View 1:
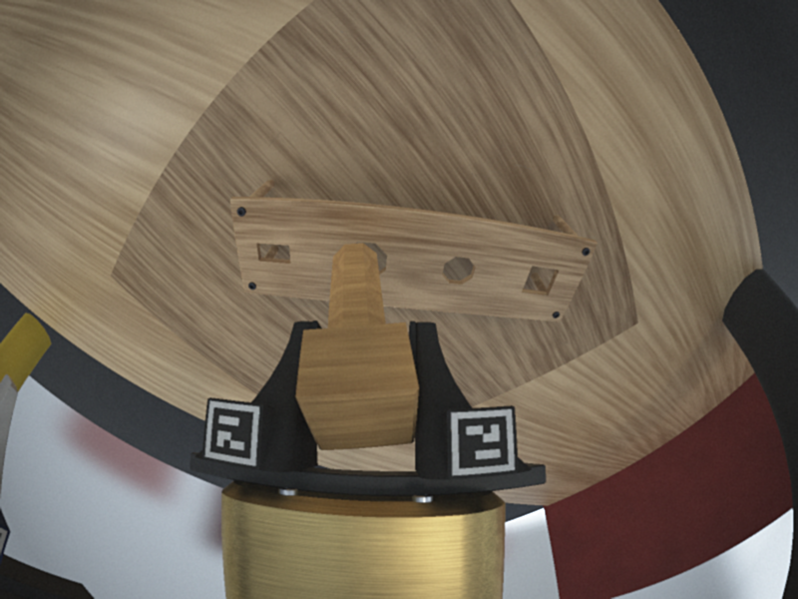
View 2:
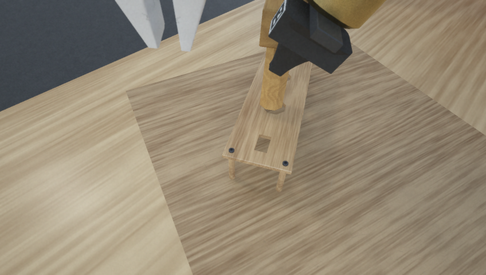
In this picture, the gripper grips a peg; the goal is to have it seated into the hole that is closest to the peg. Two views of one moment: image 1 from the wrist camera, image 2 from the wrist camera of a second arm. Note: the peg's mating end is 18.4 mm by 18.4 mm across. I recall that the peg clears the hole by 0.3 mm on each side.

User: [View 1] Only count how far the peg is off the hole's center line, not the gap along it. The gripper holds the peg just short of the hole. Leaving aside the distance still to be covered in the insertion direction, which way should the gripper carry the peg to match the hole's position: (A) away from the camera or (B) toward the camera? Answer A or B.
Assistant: A
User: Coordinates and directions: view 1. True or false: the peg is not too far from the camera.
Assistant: True
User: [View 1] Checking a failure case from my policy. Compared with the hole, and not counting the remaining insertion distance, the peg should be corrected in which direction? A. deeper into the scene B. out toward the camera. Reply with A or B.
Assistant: A
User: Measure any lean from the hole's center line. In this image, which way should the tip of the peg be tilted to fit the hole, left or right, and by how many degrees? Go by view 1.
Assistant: Right, 7 degrees
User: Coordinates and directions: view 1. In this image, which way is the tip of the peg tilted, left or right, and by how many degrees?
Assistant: Left, 7 degrees
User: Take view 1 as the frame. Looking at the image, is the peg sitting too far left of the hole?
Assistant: Yes
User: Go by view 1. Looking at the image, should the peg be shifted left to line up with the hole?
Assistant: No
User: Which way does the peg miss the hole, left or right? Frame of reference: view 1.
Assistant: left
